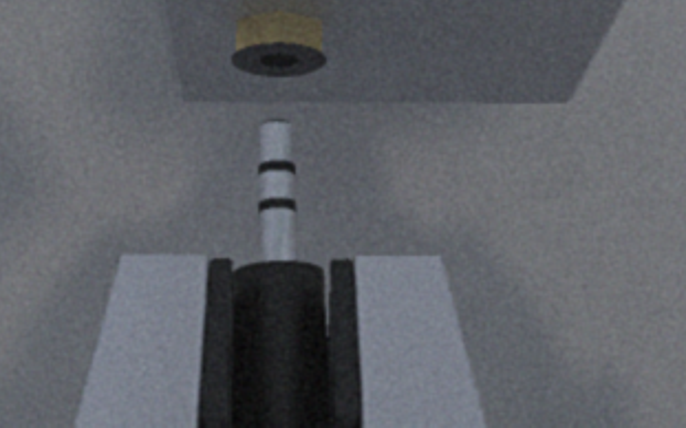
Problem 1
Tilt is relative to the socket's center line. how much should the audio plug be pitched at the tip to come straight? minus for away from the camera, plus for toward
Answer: +3°

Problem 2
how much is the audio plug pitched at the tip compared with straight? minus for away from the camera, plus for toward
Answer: -3°

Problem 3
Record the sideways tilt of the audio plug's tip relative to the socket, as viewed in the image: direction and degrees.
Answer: Left, 2°

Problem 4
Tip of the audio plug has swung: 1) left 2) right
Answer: 1

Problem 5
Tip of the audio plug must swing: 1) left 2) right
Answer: 2

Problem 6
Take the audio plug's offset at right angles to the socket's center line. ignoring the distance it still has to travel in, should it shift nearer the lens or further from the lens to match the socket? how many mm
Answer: further from the lens, 3 mm
